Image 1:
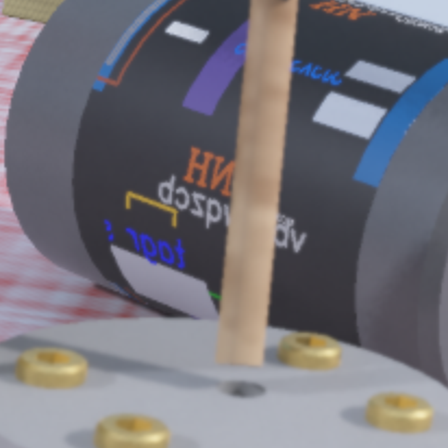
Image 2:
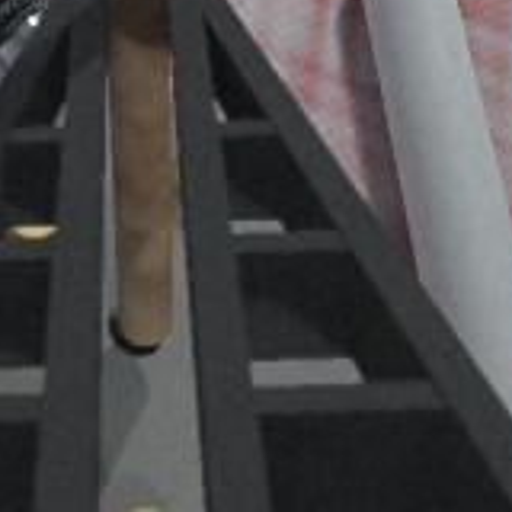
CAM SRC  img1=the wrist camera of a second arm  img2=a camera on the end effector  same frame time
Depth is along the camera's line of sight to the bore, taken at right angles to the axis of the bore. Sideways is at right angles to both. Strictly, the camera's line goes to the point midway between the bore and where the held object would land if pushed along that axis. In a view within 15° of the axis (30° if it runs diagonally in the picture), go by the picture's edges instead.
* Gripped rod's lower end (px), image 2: x=146, y=319

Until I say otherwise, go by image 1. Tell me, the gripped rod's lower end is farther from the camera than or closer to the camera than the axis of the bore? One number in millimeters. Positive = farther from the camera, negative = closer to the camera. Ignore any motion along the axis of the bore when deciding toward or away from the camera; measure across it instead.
-0.1
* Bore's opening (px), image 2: x=135, y=327

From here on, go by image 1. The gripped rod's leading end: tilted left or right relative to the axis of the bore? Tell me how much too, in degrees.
3° right

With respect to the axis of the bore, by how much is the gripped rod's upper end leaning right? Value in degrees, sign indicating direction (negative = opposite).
-3
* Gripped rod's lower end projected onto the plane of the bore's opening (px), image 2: x=136, y=334
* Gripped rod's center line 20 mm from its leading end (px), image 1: x=258, y=157
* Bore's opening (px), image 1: x=240, y=388
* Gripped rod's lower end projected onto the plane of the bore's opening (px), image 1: x=234, y=388
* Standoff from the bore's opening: 2.4 mm
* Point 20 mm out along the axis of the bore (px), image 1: x=270, y=188
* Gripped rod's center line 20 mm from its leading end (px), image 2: x=141, y=174
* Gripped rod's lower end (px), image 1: x=238, y=364
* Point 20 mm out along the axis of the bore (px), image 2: x=221, y=193

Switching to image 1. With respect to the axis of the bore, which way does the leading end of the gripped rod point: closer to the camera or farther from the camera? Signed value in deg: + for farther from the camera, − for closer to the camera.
-20

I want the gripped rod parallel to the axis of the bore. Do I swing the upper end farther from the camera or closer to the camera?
Closer

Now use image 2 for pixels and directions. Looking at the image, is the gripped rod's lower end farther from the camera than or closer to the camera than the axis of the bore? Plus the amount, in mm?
0.5 mm closer

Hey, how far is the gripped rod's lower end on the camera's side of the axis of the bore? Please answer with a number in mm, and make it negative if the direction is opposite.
+0.5
